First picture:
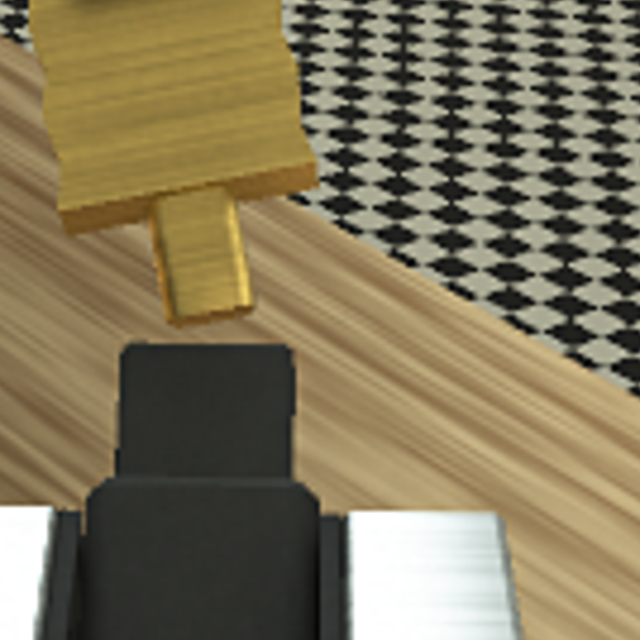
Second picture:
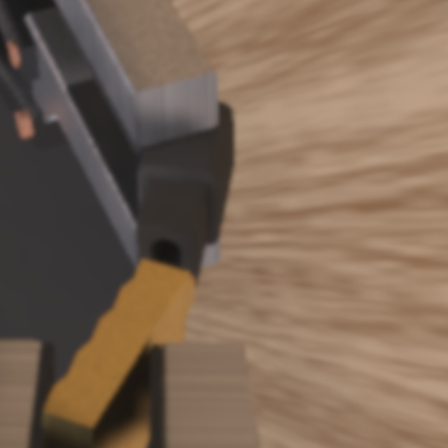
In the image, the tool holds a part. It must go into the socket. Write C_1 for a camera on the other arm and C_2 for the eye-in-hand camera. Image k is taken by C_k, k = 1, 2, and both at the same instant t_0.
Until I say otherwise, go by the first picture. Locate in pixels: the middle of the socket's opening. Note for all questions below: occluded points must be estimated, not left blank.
x=209, y=367
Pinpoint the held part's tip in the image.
x=212, y=317
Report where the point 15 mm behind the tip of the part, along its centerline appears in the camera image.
x=169, y=86
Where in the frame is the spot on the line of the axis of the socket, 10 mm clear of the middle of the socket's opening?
x=213, y=214
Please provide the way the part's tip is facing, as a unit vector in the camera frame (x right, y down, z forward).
[0.18, 0.88, -0.44]
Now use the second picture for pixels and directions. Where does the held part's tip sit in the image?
x=183, y=288
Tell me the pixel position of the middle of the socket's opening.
x=165, y=258
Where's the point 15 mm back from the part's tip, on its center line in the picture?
x=137, y=362
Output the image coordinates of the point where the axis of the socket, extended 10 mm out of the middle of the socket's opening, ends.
x=150, y=319
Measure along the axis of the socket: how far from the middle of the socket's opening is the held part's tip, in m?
0.0046 m
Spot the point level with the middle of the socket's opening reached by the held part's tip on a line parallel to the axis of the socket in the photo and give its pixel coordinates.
x=189, y=261
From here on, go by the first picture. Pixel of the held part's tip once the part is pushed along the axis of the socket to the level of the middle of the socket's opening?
x=210, y=387
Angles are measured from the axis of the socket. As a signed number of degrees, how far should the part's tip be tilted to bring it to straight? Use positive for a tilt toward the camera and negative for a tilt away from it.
+10°
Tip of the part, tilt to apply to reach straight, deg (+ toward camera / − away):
10°
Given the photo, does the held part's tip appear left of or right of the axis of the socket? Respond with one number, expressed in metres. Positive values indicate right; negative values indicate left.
0.0001
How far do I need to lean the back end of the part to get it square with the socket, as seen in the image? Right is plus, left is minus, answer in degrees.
12°
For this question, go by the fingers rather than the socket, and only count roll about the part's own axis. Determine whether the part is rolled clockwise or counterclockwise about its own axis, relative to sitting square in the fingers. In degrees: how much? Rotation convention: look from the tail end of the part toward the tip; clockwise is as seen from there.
3 deg clockwise
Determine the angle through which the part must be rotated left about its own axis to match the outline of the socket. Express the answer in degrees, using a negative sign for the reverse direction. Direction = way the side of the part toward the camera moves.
-2
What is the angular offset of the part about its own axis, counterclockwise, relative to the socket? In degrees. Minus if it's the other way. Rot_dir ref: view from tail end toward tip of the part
-2
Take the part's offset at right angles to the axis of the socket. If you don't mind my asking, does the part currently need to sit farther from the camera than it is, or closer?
closer
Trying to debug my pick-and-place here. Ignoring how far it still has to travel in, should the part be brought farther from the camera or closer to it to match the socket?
Closer
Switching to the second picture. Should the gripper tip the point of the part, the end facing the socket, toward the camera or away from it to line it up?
Toward the camera
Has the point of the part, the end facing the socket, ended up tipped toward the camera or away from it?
Away from it
